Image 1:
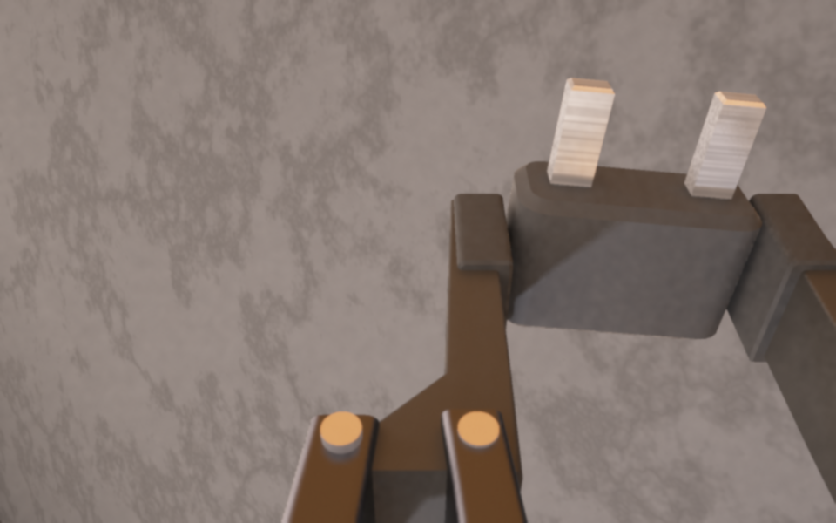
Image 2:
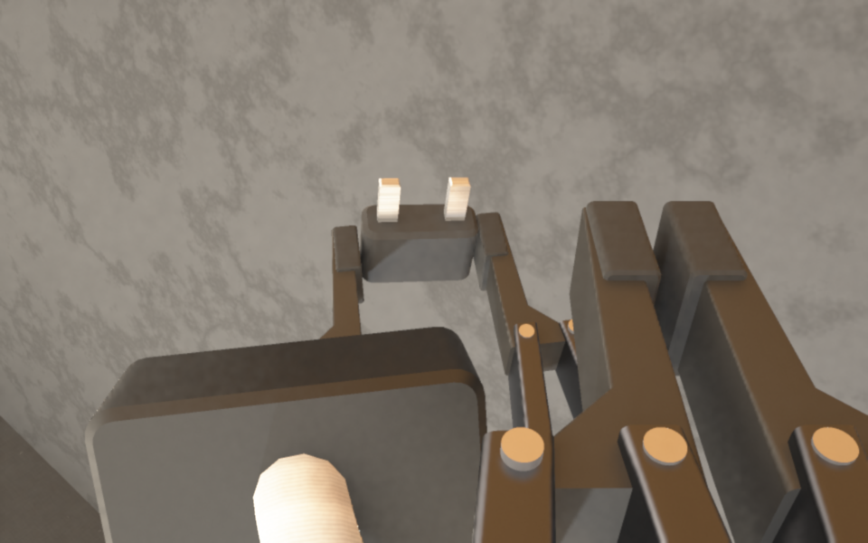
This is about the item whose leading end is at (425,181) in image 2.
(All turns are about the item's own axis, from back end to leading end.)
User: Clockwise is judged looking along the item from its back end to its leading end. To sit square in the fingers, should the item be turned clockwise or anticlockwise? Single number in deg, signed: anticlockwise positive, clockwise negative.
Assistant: -1
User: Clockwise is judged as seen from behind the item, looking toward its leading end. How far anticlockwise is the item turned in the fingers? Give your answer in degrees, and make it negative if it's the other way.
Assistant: 1
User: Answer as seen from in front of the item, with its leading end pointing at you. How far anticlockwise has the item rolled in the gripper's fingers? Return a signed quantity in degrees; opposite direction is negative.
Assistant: -1
